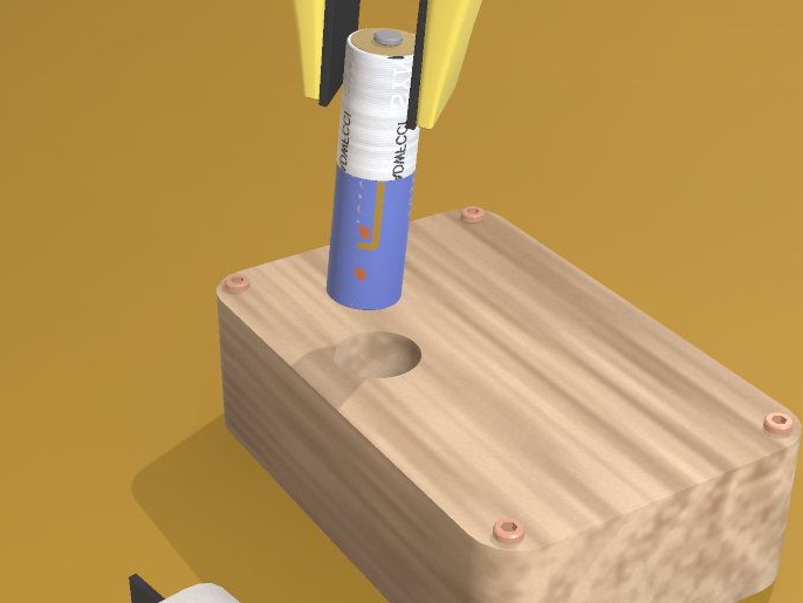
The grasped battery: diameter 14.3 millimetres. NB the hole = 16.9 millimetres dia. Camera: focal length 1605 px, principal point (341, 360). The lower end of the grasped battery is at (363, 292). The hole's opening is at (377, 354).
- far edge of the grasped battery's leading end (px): (363, 274)
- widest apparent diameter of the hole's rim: 88 px
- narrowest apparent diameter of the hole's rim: 47 px
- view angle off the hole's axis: 57.9 deg
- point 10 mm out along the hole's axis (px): (377, 309)
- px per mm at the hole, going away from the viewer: 2.8
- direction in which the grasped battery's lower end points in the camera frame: [-0.08, 0.85, 0.53]
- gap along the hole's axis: 10.9 mm
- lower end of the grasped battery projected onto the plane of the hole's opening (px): (363, 341)
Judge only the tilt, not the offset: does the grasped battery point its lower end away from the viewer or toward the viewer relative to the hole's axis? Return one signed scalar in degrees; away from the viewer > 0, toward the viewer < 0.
-0.5
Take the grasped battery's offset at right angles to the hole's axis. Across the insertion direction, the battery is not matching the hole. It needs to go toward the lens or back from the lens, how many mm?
Toward the lens, 4.6 mm.
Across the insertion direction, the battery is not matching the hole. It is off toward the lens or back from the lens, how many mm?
Back from the lens, 4.6 mm.
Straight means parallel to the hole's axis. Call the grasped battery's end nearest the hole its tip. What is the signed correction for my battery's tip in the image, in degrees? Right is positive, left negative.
5.1°
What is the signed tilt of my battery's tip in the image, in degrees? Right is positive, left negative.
-5.1°
